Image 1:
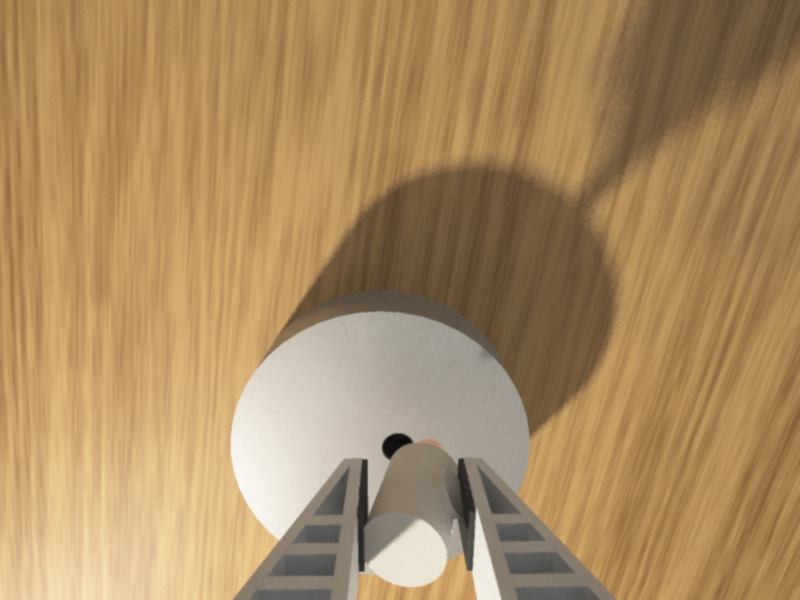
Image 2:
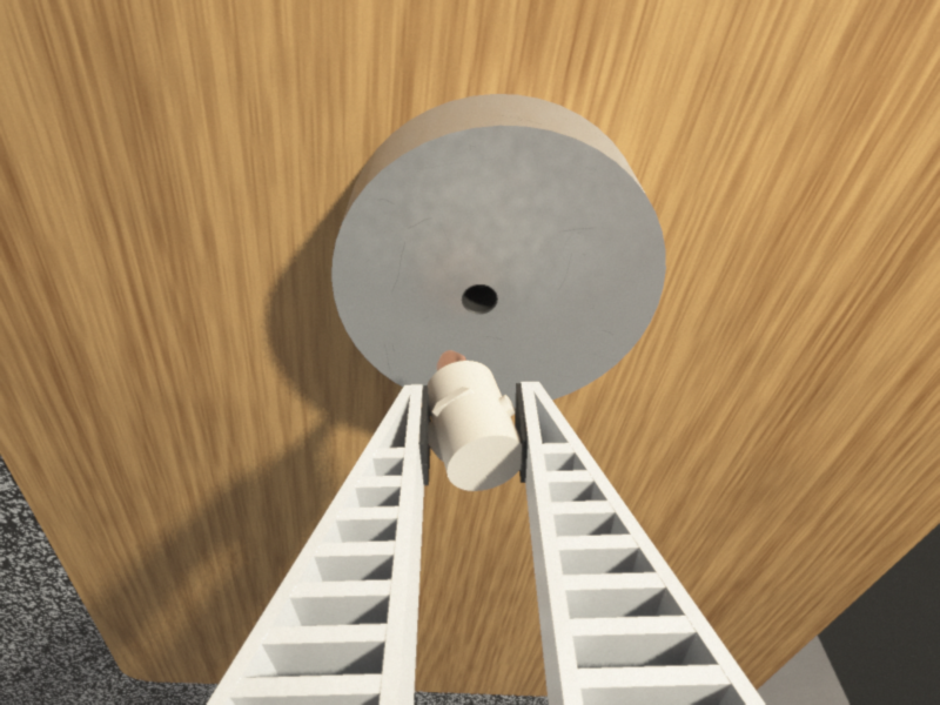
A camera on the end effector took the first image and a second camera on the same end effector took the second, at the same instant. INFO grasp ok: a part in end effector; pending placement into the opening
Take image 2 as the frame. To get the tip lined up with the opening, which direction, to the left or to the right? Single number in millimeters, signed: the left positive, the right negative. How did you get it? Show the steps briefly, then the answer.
Tip at (448, 357), opening at (479, 299)
Gap along the axis ≈ 14.1 mm
Pushed straight in, it lands at (449, 326)
Its miss has a component of 30.6 px to the left
Scale that way ≈ 3.46 px/mm
Offset = 30.6 / 3.46 = 8.8 mm
Answer: -8.8

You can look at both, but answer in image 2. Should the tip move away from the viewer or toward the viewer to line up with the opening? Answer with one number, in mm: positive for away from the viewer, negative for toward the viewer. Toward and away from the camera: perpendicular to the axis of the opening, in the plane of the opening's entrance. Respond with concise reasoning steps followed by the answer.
Image 2: tip at (448, 357), opening at (479, 299)
Image 1: tip at (431, 446), opening at (398, 447)
Let g be the gap along the axis, d the offset away from image 2's camera, and s the offset to the right in image 2
s ≈ -8.8 mm
In image 2 it looks 15.4 mm out along the axis: 0.56 g + 0.82 d + 0.04 s = 15.4
In image 1 it looks -0.2 mm out along the axis: 0.53 g - 0.85 d - 0.04 s = -0.2
Solving: g = 14.2 mm, d = 9.5 mm
Answer: -9.5

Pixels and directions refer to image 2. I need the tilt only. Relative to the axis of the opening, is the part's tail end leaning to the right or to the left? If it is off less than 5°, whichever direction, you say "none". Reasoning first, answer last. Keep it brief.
Tip at (448, 357)
30 mm back along its center line: (476, 435)
If it were straight, that would be at (447, 439)
The difference has a component of 29.0 px to the right
At about 4.23 px/mm, that's 29.0 / 4.23 = 6.9 mm
Its tail end leans asin(6.9 / 30) = 13° that way, so its tip points to the left
Answer: Right

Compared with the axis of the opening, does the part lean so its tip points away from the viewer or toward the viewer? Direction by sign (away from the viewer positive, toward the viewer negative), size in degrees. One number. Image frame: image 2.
1

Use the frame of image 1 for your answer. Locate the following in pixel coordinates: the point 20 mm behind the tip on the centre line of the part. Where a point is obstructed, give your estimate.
(418, 491)

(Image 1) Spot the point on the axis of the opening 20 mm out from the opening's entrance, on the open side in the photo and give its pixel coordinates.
(399, 488)

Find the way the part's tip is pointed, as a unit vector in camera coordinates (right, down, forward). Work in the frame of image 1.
[0.21, -0.27, 0.94]

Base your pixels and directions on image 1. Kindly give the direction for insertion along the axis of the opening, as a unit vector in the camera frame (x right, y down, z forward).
[-0.02, -0.27, 0.96]

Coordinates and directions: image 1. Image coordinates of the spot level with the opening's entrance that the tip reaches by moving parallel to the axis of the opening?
(427, 420)

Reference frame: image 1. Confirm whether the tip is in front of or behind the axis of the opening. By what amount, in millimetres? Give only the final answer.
8.5 mm in front

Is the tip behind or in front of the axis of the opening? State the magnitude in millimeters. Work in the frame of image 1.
8.5 mm in front
